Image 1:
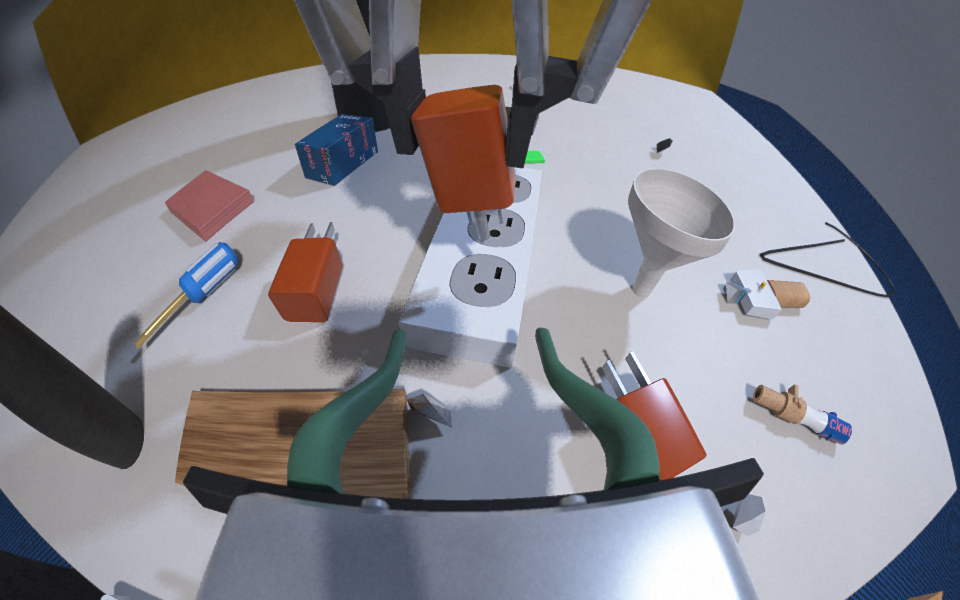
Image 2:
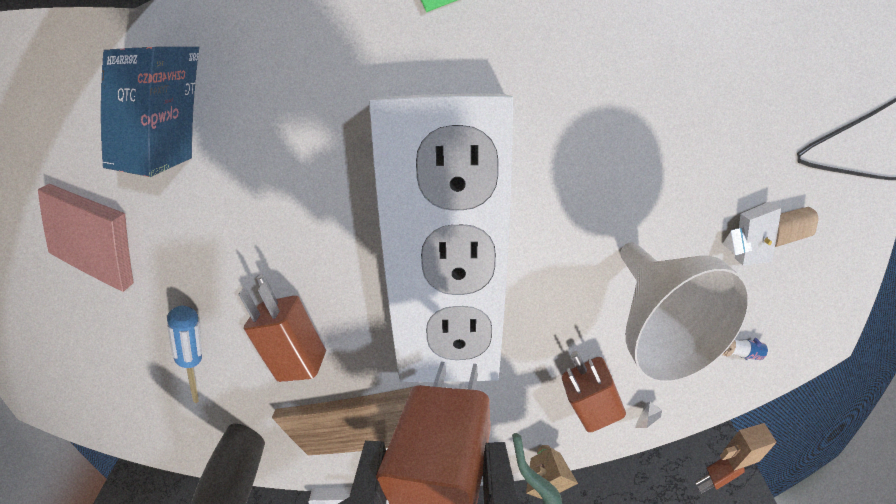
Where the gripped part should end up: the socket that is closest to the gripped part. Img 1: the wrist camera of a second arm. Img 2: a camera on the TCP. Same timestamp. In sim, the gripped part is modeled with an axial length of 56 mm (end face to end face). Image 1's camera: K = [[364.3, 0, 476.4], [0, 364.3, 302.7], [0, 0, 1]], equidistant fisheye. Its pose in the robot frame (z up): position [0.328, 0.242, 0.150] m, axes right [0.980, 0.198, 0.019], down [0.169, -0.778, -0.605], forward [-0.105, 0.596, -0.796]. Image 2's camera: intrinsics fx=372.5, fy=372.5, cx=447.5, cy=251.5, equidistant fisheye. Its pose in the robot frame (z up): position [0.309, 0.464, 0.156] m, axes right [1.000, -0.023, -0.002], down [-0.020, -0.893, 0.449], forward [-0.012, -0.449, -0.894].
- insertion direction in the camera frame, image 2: [0.00, -0.45, 0.89]
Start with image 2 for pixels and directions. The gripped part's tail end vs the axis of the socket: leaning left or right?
left
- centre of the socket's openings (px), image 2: [459, 334]
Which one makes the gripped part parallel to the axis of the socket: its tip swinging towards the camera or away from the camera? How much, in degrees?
towards, 1°
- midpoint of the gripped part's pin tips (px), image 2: [460, 377]
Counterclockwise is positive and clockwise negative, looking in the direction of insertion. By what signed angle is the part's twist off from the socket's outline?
+5°
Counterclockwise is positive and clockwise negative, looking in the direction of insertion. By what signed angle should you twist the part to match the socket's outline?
-5°
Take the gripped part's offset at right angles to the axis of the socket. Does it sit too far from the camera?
No.
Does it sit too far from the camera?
No.
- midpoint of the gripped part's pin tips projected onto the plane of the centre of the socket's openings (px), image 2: [459, 331]
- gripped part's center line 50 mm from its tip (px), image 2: [430, 485]
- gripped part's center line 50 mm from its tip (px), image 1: [461, 115]
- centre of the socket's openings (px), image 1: [483, 278]
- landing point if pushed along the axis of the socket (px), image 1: [483, 275]
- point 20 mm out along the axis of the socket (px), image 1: [484, 248]
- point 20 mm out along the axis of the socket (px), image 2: [460, 364]
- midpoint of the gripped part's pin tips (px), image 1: [486, 228]
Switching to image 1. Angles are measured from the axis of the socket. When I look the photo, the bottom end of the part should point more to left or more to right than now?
left
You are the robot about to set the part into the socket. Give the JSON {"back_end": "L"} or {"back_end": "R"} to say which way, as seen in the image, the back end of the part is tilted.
{"back_end": "L"}
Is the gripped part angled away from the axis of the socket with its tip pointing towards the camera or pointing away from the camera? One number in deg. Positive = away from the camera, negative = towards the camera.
-2
